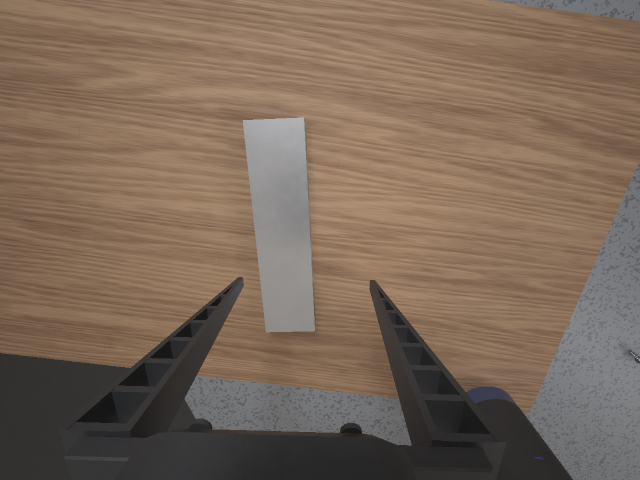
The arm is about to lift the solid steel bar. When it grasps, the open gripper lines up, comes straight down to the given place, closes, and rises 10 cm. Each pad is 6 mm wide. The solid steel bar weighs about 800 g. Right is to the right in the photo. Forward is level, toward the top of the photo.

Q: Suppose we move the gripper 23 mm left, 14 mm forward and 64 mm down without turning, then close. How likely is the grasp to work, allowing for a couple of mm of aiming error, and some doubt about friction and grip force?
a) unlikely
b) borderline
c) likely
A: c

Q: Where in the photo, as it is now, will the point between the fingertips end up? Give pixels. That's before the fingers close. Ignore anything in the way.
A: (282, 231)

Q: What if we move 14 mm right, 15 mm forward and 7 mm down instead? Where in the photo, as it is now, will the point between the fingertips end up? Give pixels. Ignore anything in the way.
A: (328, 256)

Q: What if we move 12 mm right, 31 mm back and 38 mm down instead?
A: (326, 297)

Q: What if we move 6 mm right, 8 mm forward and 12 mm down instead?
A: (316, 263)

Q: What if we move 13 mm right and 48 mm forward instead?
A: (328, 204)
